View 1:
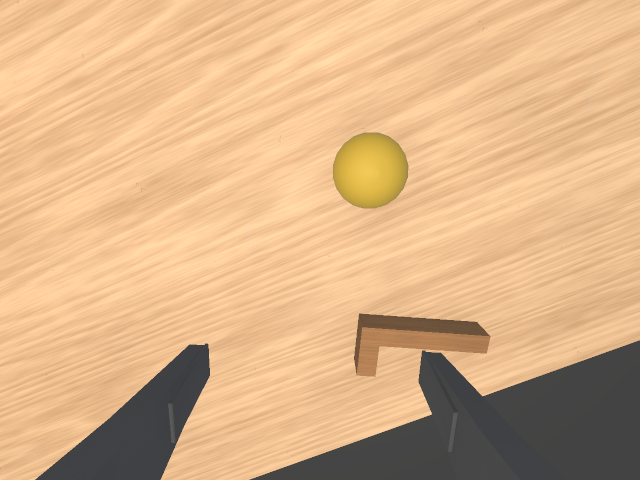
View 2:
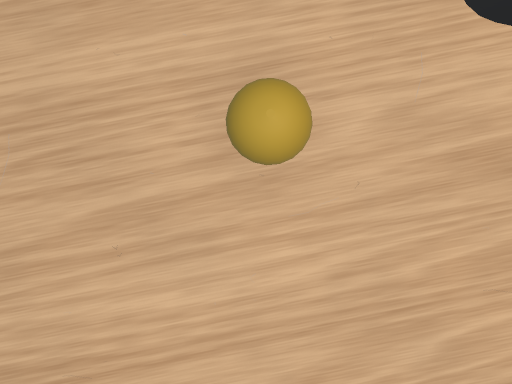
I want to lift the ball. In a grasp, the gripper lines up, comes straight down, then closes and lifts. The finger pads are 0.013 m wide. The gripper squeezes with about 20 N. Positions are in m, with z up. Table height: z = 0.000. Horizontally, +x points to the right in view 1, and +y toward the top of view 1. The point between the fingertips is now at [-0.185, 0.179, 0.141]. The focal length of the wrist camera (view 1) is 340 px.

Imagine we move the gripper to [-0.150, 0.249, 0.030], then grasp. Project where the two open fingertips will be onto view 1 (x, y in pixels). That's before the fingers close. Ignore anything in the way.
[310, 163] and [433, 167]

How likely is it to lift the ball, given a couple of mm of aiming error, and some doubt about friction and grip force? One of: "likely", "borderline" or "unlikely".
likely
